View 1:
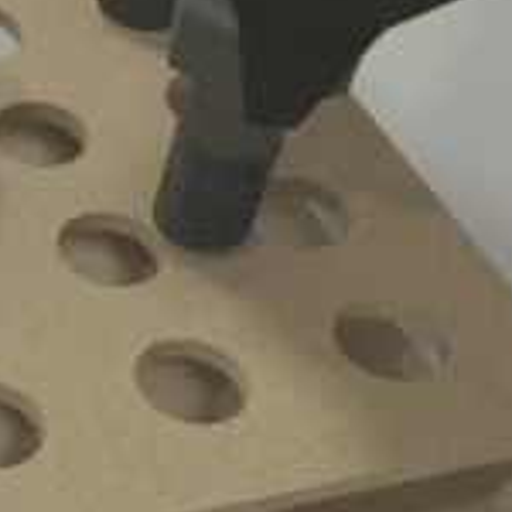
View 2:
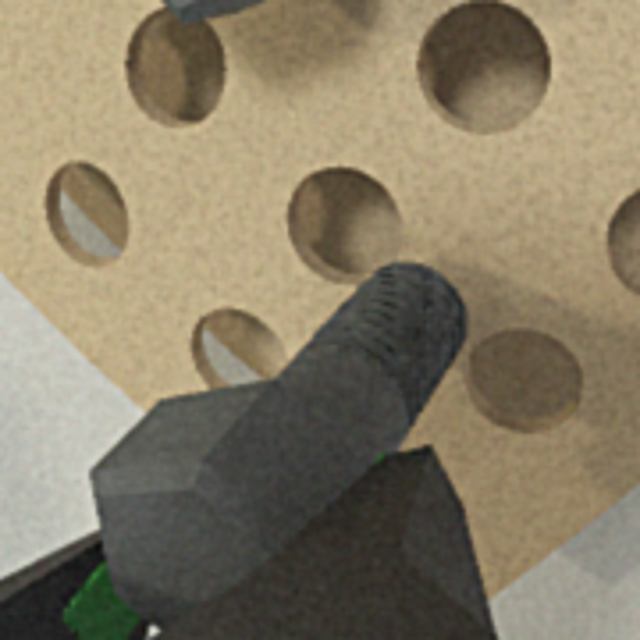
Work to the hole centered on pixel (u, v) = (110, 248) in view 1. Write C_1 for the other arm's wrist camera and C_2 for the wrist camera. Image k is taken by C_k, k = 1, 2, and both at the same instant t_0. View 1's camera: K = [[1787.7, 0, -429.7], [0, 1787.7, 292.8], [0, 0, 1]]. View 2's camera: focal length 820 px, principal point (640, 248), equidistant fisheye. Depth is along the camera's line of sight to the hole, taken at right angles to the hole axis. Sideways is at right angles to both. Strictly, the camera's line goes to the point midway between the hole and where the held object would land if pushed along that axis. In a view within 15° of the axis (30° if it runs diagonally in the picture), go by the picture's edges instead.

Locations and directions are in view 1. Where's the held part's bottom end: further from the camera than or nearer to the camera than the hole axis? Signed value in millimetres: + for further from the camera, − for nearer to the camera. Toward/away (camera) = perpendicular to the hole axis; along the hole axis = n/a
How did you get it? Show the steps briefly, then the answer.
View 1: leading end at (200, 218), hole at (110, 248)
View 2: leading end at (414, 312), hole at (343, 227)
Let g be the gap along the axis, d the offset away from view 1's camera, and s the offset to the right in view 1
s ≈ 12.3 mm
In view 1 it looks 8.1 mm out along the axis: 0.72 g + 0.69 d - 0.02 s = 8.1
In view 2 it looks 1.2 mm out along the axis: 0.46 g - 0.76 d + 0.46 s = 1.2
Solving: g = 3.8 mm, d = 8.2 mm
Answer: 8.2

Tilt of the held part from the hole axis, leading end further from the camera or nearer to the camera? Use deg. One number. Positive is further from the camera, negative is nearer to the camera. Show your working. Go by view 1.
Leading end at (200, 218)
20 mm back along its center line: (228, 137)
If it were straight, that would be at (228, 127)
The difference has a component of 9.3 px nearer to the camera
At about 4.16 px/mm, that's 9.3 / 4.16 = 2.2 mm
Its tail end leans asin(2.2 / 20) = 6° that way, so its leading end points further from the camera
Answer: 6

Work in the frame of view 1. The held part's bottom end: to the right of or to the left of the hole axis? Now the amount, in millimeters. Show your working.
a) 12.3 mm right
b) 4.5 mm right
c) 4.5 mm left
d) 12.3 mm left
Leading end at (200, 218), hole at (110, 248)
Gap along the axis ≈ 3.8 mm
Pushed straight in, it lands at (195, 235)
Its miss has a component of 78.0 px to the right
Scale that way ≈ 6.34 px/mm
Offset = 78.0 / 6.34 = 12.3 mm
Answer: a
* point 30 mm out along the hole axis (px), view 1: (146, 110)
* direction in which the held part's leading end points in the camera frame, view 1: [0.07, 0.60, 0.80]
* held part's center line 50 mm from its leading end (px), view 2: (227, 567)
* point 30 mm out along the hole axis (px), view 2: (252, 321)
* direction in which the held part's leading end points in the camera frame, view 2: [0.10, -0.37, 0.92]
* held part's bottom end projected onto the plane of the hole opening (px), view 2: (421, 301)

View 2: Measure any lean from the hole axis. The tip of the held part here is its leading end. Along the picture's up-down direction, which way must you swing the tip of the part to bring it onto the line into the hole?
Downward
